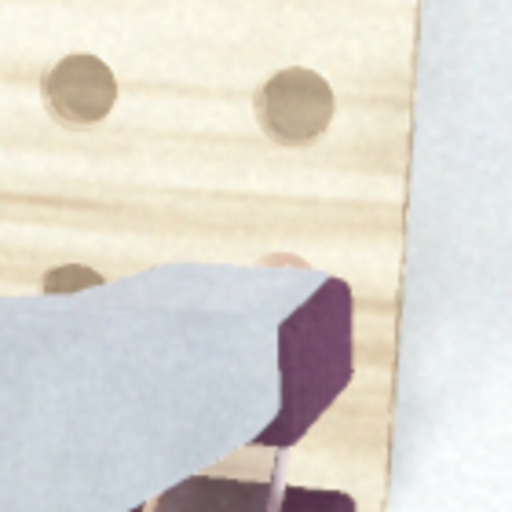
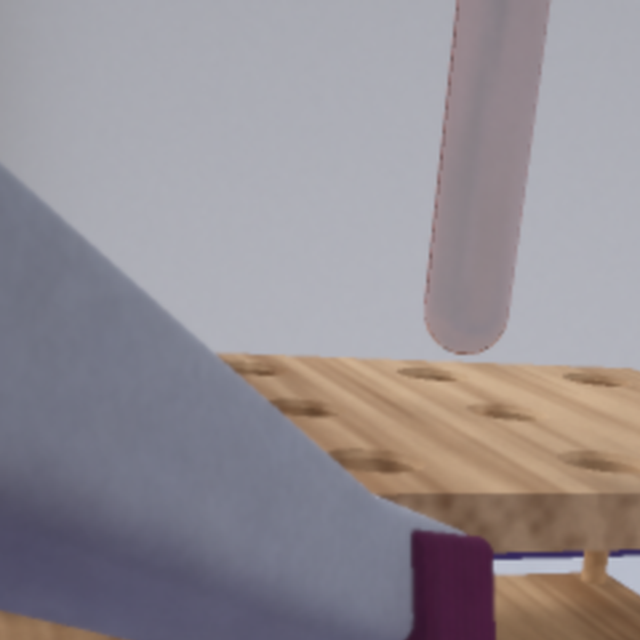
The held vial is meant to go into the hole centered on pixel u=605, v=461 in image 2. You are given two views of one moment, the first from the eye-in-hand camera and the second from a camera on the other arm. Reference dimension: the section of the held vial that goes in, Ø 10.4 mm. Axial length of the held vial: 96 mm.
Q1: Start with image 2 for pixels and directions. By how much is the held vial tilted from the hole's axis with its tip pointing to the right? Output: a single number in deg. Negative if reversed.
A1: -2

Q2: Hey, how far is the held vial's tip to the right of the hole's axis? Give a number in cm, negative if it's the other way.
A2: -2.0

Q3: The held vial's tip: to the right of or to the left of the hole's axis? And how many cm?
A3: left, 2.0 cm

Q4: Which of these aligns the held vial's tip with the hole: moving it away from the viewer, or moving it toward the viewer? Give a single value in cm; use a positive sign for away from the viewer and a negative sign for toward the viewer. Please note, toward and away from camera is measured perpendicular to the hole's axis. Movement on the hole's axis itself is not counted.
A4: 1.1

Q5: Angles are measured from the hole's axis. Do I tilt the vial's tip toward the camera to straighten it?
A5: Yes.

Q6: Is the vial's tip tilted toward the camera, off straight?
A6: No.

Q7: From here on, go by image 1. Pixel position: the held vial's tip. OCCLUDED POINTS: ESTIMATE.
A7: x=283, y=280

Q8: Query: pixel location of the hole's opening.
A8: x=296, y=104

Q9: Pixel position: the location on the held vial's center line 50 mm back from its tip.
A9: x=245, y=406

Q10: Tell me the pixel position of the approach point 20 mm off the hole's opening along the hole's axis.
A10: x=277, y=122

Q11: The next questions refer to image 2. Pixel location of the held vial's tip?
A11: x=461, y=353

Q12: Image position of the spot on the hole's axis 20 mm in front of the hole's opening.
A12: x=625, y=308

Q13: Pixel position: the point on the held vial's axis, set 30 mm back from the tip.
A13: x=492, y=90

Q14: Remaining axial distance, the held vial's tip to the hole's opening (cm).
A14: 1.4 cm

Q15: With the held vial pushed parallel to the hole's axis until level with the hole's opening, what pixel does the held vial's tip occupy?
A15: x=451, y=462

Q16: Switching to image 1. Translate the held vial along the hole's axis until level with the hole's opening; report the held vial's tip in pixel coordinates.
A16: x=295, y=256
